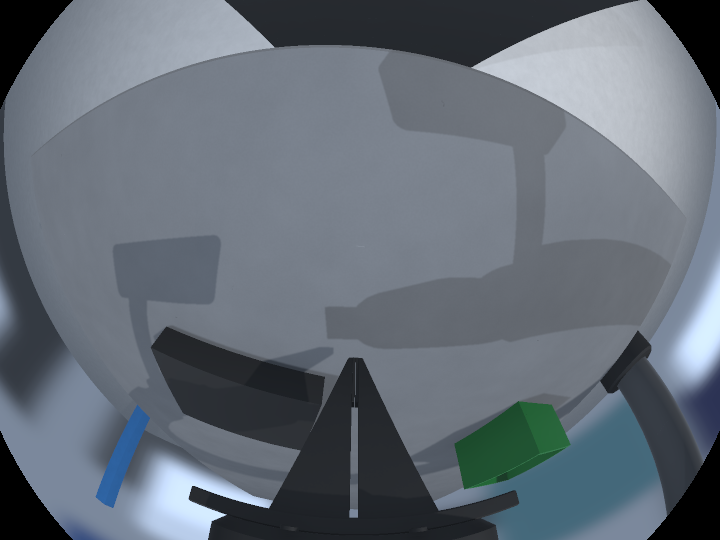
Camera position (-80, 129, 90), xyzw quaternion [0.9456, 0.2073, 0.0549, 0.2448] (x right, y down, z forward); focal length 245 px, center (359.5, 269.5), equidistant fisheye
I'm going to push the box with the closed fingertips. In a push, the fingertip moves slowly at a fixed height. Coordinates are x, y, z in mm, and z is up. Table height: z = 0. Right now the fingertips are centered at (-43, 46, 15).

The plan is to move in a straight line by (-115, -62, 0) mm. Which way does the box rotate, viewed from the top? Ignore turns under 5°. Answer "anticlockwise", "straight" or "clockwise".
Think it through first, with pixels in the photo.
The push goes from (355, 360) to (154, 347).
In the photo, it goes mostly left.
The center of mass is at (238, 402). Projected to the push's height, it's at (236, 407).
The push's line passes above the center of mass.
Pushing left, above the center of mass, turns it counterclockwise.
Answer: anticlockwise
